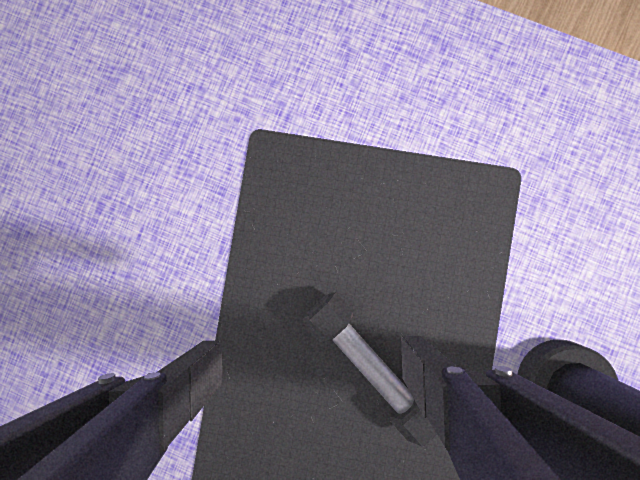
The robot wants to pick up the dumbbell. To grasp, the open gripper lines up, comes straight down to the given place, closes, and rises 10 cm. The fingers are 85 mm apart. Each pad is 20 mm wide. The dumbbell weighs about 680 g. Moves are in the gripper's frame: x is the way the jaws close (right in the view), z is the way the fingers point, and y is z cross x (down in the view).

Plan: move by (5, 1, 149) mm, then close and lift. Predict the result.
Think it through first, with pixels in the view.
Open fingertips: (281, 302) and (369, 300)
Their height above the table: 37 mm
Way in: clear.
The fingers overlap it by 3 mm from their tips.
They meet a corner or a slope.
That's too steep for friction to hold.
Answer: It slips out of the fingers as they lift.

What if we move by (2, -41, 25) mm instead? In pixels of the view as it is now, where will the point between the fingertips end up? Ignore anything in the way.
(314, 268)

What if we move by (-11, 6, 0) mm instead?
(289, 372)

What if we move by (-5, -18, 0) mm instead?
(299, 320)

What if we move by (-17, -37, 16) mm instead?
(278, 277)

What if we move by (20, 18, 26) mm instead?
(350, 373)

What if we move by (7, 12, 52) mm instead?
(327, 348)

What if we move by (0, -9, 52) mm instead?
(315, 315)

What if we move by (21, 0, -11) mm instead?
(357, 367)
